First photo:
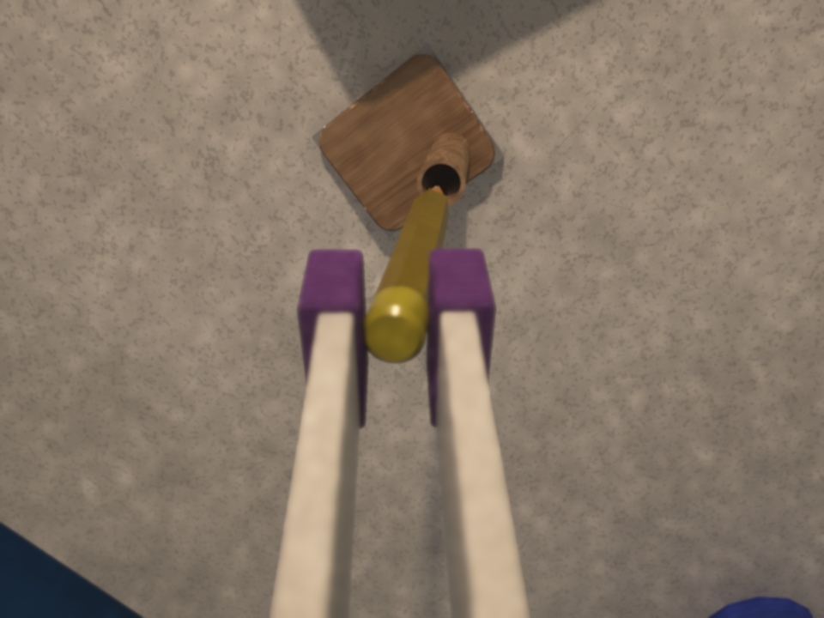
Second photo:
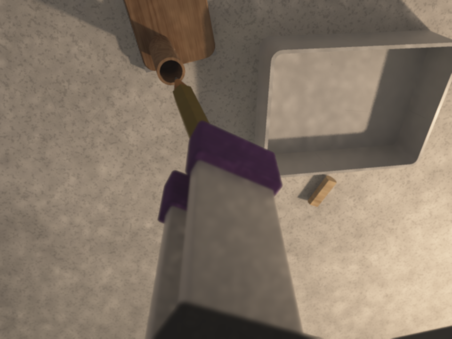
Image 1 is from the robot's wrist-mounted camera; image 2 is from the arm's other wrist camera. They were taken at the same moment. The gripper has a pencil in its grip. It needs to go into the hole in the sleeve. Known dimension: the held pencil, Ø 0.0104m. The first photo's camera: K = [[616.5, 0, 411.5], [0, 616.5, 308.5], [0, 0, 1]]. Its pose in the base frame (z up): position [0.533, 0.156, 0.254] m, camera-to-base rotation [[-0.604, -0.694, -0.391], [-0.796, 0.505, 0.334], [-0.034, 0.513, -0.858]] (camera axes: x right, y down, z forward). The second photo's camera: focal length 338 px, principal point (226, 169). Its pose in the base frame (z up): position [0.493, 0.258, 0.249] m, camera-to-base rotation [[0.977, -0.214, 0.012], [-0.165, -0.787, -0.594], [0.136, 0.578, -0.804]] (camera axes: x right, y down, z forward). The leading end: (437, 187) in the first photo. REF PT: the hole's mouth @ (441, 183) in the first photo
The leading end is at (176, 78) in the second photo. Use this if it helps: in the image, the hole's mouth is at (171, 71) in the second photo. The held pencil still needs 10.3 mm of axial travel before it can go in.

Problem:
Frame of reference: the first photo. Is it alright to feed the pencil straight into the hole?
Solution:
No. Move the pencil 1.1 mm down in the image. Then slide it straight in.
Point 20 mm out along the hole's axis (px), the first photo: (436, 199)
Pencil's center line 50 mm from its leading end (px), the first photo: (422, 238)
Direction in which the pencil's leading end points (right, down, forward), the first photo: [0.11, -0.42, 0.90]
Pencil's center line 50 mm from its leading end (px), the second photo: (193, 118)
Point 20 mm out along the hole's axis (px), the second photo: (176, 84)
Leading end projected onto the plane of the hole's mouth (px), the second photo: (173, 71)
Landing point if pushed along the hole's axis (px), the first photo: (440, 179)
